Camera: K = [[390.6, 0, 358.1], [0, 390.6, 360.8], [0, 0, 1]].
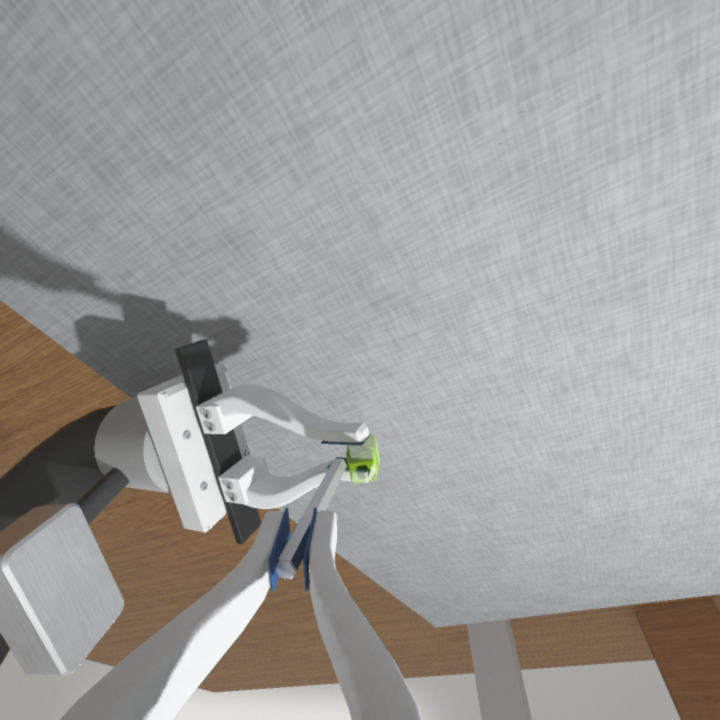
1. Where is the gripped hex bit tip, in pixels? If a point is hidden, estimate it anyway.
[339, 464]
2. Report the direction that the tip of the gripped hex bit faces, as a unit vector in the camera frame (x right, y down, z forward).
[0.19, -0.21, 0.96]
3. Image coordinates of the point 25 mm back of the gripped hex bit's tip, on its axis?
[324, 493]
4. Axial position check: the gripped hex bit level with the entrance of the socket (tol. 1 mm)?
Yes
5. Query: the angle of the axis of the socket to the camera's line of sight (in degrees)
31
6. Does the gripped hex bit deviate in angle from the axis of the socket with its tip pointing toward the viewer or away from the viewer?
Away
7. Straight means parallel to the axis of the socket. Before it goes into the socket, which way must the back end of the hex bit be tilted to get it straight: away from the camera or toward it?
The back end must be tilted 2° away from the camera.
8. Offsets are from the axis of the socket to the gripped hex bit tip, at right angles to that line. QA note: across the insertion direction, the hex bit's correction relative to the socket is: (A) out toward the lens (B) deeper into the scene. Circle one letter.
B
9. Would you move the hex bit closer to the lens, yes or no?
No
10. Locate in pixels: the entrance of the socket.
[362, 472]
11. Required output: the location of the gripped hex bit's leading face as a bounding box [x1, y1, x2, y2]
[332, 458, 345, 470]
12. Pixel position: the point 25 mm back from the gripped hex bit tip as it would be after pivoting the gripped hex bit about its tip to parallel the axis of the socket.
[334, 496]
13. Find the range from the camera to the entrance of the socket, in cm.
19.0 cm
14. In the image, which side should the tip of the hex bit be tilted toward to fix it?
Left
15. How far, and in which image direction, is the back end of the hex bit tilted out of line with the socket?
10° to the left
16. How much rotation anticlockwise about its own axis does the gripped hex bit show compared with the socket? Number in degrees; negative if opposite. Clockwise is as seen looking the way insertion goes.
-10
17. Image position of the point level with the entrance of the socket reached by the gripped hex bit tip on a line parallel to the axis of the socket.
[339, 463]
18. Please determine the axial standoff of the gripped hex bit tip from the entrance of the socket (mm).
1
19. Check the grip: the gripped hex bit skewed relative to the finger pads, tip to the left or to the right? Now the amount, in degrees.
10 deg right
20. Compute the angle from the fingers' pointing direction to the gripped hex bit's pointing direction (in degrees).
10
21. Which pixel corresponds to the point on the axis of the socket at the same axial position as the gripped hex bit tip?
[362, 473]
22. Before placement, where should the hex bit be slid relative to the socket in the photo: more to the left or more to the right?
It should be slid more to the right.
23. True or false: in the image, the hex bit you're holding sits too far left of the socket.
True
